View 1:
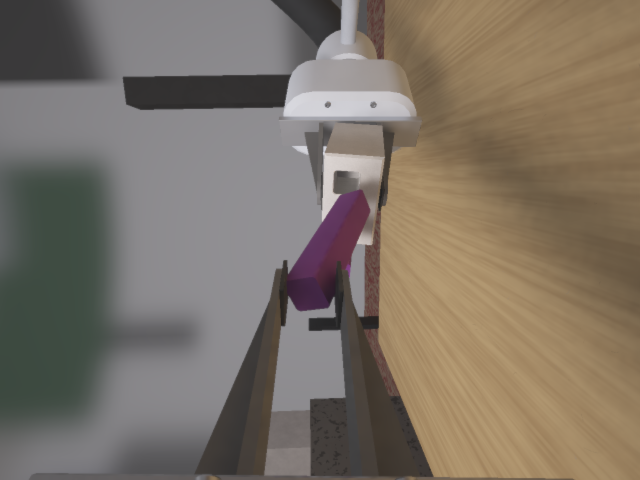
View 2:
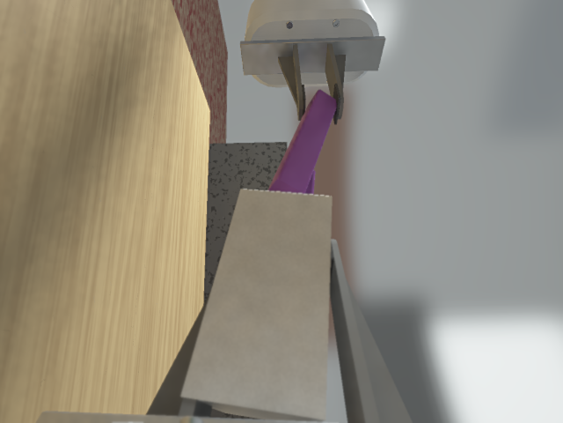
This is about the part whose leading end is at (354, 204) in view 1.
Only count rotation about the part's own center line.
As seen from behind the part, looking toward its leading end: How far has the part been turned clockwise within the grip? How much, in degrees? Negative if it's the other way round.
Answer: -27
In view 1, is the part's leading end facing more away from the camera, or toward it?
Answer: Away
